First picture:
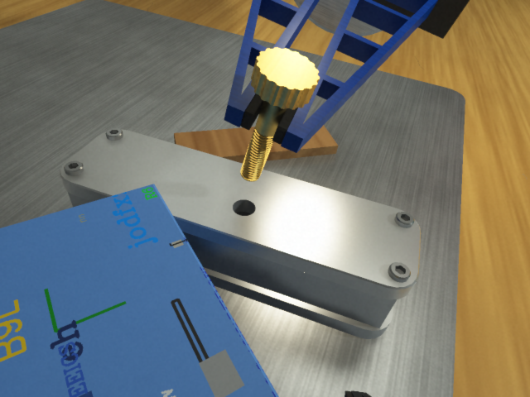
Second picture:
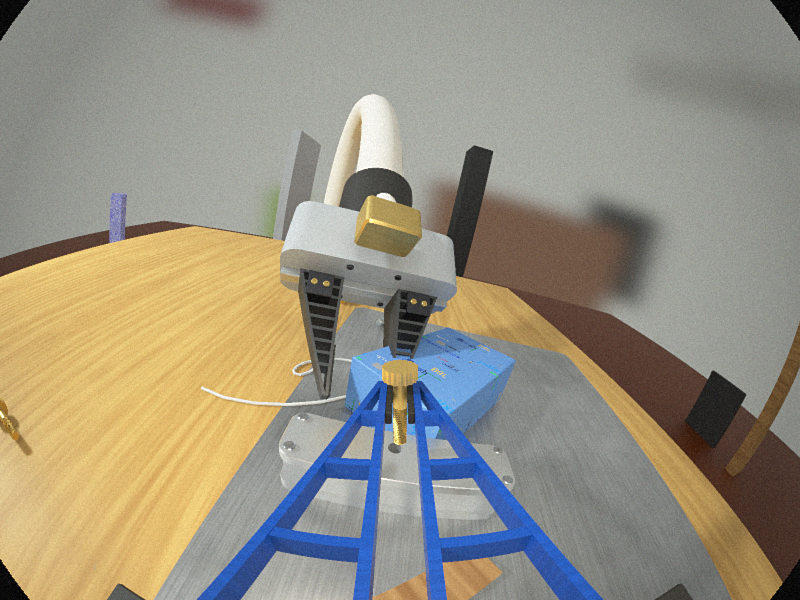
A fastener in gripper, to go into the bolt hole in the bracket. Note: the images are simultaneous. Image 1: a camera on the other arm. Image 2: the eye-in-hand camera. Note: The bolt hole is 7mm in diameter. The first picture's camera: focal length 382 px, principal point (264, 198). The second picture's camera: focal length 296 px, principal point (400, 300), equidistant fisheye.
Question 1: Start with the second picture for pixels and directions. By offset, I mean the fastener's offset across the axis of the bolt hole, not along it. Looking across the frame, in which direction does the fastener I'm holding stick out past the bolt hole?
To the right.
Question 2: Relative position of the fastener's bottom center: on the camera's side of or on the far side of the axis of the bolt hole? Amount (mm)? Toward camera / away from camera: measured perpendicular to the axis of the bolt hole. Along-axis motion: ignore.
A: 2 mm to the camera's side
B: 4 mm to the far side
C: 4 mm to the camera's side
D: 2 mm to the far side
C
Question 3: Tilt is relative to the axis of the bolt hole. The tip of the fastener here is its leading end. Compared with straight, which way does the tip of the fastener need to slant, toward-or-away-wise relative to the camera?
Away from the camera
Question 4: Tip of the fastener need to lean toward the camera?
No
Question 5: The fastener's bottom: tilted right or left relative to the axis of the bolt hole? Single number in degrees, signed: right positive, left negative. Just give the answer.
13
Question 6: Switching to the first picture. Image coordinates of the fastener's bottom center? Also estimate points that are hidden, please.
(249, 174)
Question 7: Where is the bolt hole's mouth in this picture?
(244, 207)
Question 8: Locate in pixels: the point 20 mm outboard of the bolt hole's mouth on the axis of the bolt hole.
(248, 154)
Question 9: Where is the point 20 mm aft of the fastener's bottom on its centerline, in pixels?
(267, 125)
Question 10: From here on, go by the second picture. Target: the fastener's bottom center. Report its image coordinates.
(399, 441)
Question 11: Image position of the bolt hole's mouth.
(395, 448)
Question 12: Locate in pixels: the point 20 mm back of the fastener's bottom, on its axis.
(399, 404)
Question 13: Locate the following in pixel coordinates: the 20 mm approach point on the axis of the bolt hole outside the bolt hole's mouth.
(404, 418)
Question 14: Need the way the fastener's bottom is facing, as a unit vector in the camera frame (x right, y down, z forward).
[0.00, 0.98, 0.18]
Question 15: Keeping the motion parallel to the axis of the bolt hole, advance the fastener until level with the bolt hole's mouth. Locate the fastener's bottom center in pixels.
(395, 454)
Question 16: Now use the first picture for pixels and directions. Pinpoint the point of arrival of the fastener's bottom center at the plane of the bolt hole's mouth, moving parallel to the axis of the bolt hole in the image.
(247, 197)
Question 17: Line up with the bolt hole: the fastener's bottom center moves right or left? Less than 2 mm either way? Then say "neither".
neither
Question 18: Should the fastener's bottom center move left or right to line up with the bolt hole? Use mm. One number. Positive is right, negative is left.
-1
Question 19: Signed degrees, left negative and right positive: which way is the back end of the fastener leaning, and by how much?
+10°
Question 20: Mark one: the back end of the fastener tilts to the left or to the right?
right
